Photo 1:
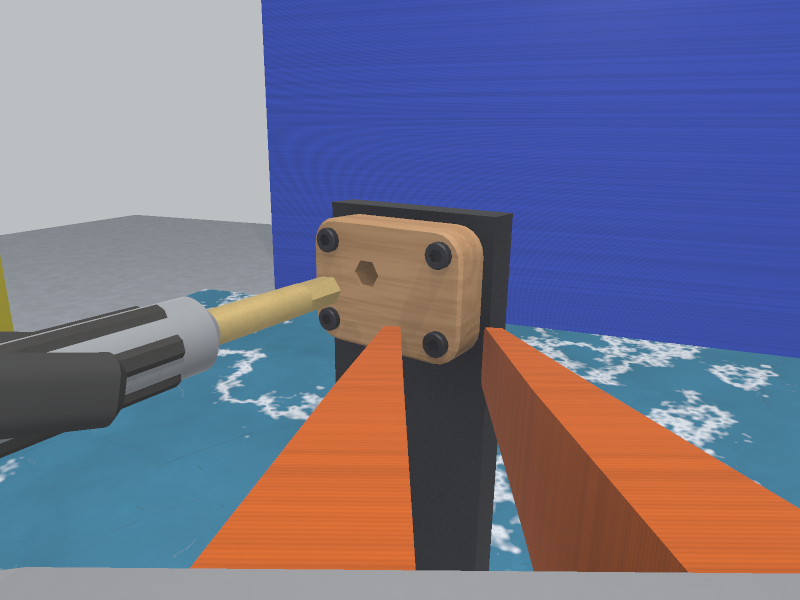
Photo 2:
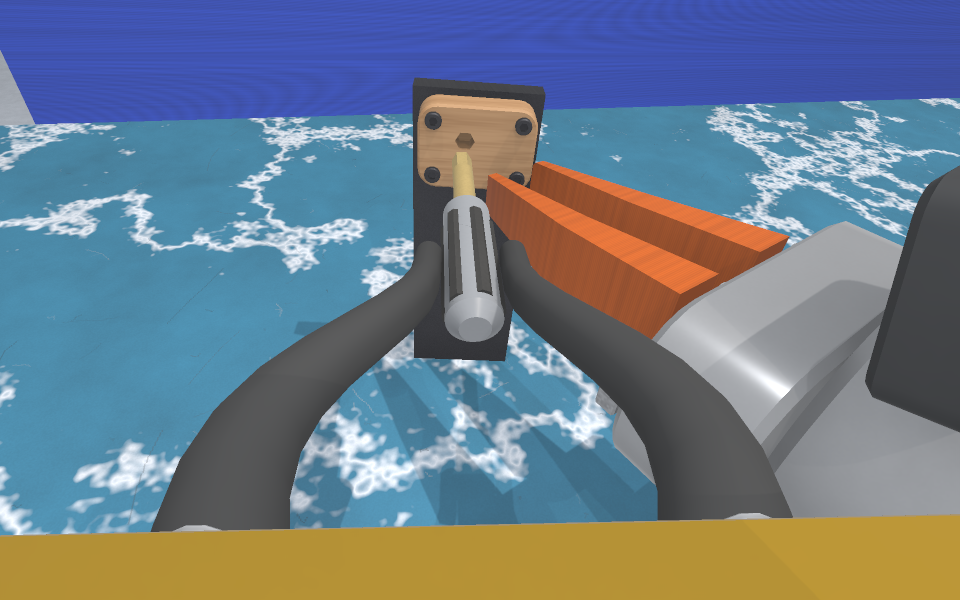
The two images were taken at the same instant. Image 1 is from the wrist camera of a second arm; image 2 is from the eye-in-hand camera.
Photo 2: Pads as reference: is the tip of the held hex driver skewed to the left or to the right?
left
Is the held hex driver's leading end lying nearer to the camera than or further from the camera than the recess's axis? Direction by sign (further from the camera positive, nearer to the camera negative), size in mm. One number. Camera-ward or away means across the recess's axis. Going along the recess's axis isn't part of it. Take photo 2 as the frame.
1.5
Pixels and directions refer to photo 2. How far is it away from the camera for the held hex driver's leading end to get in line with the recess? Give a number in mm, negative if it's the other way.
-1.5
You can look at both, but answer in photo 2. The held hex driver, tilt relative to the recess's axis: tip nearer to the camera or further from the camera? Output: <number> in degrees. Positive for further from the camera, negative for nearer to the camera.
-0.2
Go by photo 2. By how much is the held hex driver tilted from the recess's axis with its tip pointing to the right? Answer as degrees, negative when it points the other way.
-2.3
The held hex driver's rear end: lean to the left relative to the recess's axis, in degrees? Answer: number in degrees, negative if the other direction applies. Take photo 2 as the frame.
-2.3
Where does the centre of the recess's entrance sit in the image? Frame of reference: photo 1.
(366, 273)
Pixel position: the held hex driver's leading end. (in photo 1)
(330, 289)
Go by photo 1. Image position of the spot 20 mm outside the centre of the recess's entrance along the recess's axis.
(308, 290)
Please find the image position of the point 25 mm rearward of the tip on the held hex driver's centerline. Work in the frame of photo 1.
(246, 316)
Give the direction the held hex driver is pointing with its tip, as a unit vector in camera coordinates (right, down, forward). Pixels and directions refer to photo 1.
[0.54, -0.22, 0.81]
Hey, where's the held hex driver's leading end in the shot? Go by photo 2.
(461, 159)
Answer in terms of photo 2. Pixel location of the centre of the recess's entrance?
(464, 141)
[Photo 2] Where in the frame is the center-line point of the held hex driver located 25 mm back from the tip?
(464, 194)
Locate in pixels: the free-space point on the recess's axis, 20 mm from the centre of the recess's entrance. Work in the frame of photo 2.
(464, 165)
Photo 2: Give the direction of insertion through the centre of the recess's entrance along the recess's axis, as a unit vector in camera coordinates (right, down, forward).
[-0.02, -0.64, 0.77]
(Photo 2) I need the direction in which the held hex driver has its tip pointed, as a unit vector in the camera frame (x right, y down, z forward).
[-0.06, -0.64, 0.77]
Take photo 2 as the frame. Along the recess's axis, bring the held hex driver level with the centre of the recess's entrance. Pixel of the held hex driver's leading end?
(461, 145)
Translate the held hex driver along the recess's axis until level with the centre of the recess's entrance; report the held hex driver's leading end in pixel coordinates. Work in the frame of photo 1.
(362, 279)
